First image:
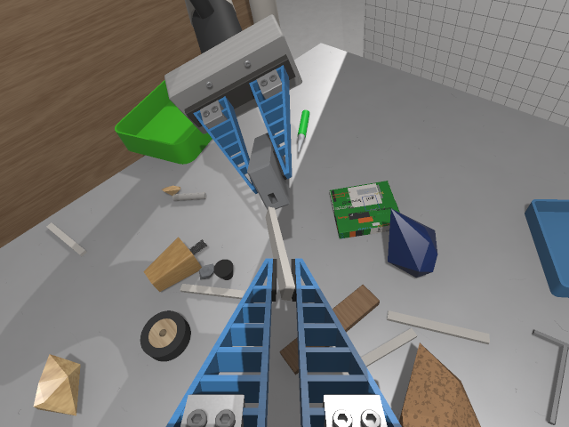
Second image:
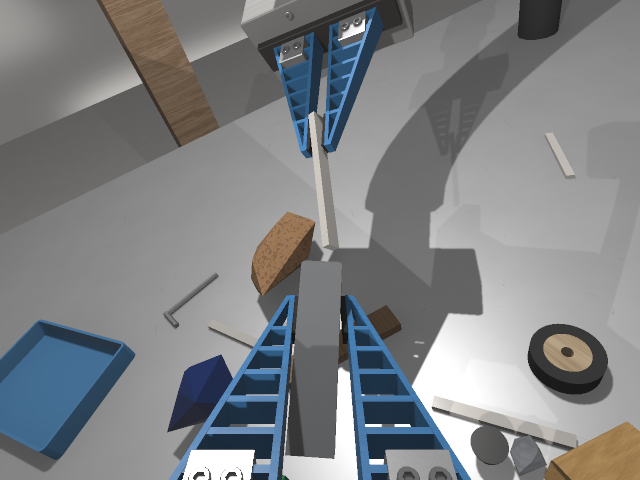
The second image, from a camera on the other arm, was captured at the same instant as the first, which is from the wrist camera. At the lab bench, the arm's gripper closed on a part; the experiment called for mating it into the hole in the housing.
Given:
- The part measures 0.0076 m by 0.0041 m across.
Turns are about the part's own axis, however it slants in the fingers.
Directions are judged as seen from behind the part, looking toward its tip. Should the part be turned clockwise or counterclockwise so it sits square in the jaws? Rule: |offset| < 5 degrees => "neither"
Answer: counterclockwise
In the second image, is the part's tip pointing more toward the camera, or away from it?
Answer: toward
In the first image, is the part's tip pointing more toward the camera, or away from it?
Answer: away
